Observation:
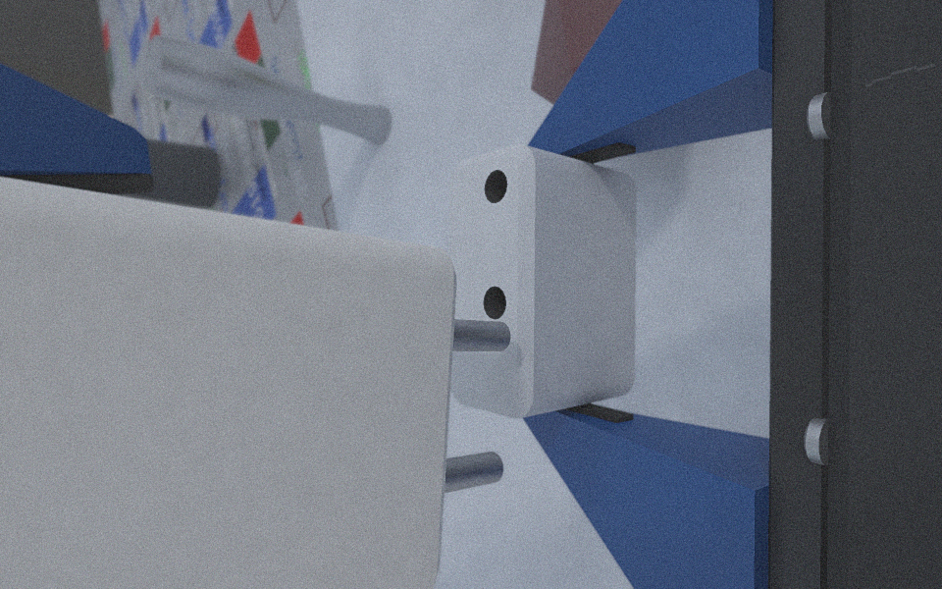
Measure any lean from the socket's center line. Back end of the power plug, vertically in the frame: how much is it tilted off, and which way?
4°, up
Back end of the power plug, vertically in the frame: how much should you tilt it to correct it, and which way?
4°, down
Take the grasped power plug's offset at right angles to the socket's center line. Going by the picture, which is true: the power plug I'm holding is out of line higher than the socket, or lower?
lower
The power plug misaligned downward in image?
Yes
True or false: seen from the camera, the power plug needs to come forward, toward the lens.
False
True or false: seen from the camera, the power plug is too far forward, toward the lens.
True
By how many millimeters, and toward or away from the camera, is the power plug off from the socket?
4.8 mm toward the camera.
